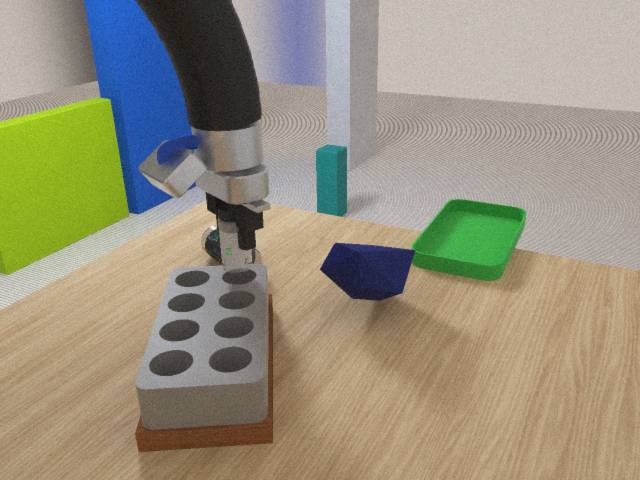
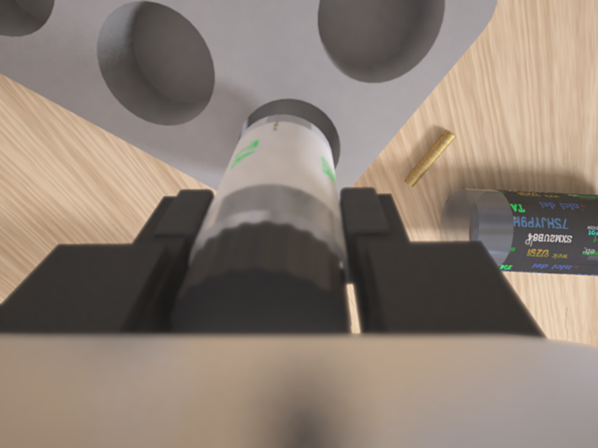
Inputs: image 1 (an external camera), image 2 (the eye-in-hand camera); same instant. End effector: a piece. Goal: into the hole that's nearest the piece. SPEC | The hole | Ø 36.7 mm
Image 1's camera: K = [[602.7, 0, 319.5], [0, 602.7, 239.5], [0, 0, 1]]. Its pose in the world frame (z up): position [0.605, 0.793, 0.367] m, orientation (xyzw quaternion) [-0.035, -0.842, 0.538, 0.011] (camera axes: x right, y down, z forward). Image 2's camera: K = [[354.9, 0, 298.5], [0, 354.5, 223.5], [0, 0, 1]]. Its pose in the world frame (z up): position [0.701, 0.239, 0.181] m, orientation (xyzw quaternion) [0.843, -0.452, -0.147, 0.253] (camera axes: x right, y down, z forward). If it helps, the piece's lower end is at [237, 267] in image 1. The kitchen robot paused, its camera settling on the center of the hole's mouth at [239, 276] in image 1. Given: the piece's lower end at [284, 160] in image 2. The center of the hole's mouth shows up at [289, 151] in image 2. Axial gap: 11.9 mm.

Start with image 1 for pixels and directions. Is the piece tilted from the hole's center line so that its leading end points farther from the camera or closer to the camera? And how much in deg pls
0°
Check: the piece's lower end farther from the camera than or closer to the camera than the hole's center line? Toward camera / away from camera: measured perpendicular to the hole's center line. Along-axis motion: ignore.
Closer
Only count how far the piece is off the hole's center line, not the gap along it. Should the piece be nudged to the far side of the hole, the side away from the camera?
Yes
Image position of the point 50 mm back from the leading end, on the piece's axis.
[234, 224]
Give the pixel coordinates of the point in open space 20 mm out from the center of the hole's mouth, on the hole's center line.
[237, 259]
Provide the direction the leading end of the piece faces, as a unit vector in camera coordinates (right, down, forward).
[0.02, 0.91, 0.42]
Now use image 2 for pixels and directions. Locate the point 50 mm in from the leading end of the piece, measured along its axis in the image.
[271, 257]
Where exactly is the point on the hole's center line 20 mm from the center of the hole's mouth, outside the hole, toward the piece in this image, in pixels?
[286, 175]
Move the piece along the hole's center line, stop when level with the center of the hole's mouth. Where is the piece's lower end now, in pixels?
[285, 146]
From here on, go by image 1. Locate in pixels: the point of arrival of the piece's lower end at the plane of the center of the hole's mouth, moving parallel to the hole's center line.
[238, 277]
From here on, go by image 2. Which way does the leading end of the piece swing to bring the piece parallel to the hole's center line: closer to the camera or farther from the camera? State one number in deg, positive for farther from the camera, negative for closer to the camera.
0
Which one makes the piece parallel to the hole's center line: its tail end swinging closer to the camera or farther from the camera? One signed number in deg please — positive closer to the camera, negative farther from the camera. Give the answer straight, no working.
0
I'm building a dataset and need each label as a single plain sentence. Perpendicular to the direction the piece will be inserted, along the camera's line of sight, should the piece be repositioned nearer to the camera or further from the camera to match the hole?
It should be repositioned further from the camera.
